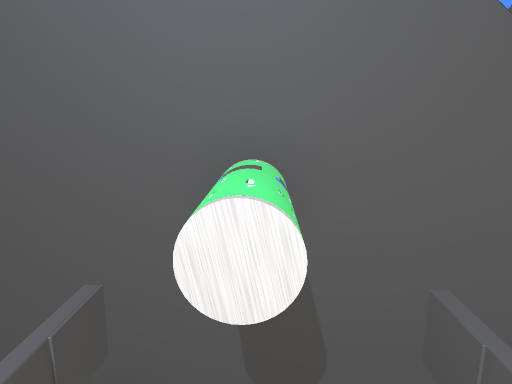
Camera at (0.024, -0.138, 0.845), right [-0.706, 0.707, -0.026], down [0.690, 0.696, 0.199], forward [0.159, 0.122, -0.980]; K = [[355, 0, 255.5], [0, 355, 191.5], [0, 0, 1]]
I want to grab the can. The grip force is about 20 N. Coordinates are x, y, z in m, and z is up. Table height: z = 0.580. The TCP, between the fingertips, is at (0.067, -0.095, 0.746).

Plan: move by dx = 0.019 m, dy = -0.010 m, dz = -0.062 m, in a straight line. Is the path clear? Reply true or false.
true

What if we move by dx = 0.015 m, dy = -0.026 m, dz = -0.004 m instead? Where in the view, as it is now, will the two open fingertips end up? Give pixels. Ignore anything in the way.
(20, 290) and (328, 295)
